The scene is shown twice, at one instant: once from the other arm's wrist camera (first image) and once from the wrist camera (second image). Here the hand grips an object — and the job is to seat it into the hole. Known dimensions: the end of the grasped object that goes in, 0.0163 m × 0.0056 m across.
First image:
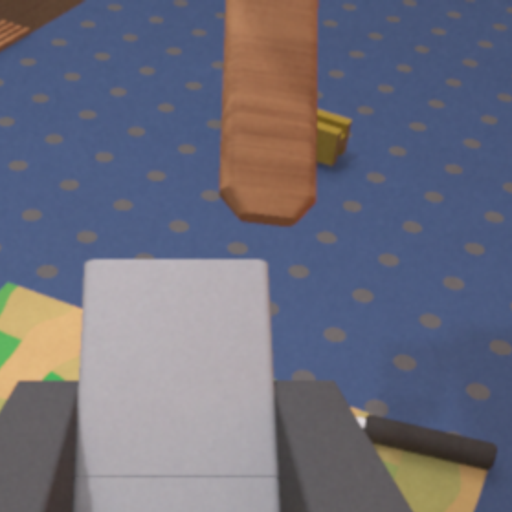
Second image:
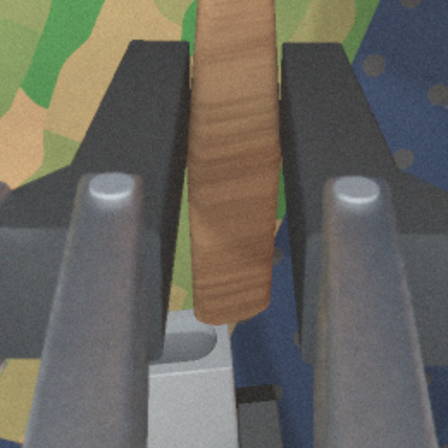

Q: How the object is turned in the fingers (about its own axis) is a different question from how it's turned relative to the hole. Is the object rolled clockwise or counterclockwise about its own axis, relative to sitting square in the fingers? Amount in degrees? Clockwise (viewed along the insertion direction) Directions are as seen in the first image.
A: counterclockwise, 16°

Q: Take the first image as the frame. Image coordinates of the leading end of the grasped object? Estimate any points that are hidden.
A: (267, 219)

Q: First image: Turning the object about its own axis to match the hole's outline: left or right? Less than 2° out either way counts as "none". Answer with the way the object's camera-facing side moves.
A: left

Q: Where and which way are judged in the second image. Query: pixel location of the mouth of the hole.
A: (166, 341)

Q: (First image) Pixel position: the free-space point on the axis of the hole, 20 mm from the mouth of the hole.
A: (176, 192)

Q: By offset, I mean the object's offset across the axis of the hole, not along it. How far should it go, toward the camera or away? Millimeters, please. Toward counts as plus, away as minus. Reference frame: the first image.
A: -3.0 mm

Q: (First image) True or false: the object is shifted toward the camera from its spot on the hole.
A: True

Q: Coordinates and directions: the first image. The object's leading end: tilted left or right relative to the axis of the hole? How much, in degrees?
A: left, 3°

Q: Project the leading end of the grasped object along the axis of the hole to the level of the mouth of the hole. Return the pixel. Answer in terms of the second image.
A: (234, 348)

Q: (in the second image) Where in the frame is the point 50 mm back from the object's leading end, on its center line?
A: (233, 166)

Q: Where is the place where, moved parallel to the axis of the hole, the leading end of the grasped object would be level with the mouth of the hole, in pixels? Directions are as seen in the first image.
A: (270, 277)

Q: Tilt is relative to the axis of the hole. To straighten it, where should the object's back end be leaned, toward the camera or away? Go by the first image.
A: It should be leaned away from the camera.

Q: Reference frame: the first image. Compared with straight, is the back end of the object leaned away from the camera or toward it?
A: Toward the camera

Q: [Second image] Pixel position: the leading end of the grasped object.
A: (231, 315)

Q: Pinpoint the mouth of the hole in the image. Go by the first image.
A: (176, 291)

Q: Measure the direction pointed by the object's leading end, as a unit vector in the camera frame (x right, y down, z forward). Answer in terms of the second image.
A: [0.00, 0.69, 0.72]

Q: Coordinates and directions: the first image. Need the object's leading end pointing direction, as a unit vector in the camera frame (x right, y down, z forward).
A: [-0.04, 0.97, -0.24]

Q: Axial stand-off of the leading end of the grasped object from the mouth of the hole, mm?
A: 11.2 mm

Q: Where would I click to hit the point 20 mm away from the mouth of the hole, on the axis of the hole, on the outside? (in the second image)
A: (157, 279)
